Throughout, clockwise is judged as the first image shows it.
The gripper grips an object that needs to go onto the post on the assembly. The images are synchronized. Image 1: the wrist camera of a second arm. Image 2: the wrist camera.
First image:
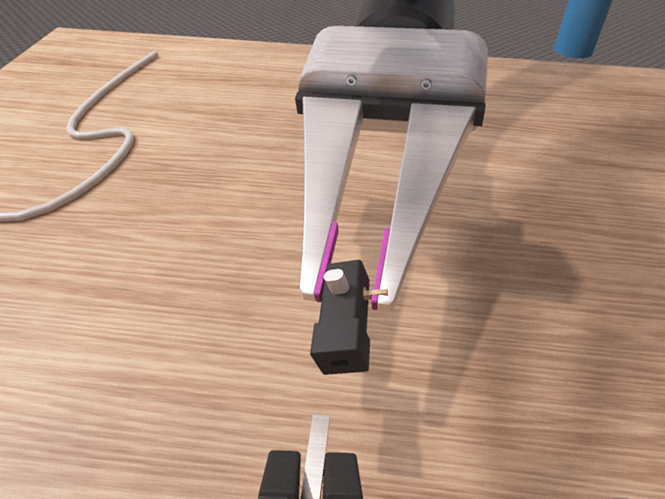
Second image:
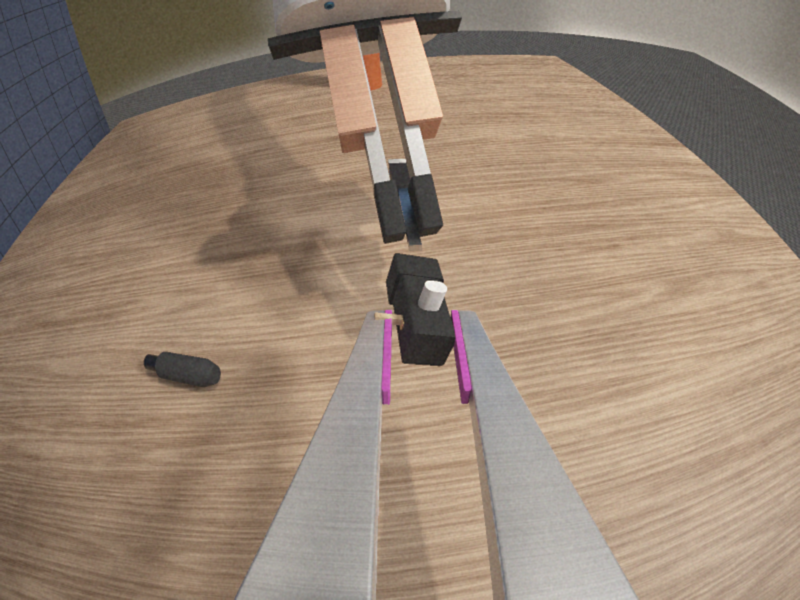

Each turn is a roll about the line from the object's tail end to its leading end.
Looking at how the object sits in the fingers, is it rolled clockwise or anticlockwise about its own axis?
anticlockwise
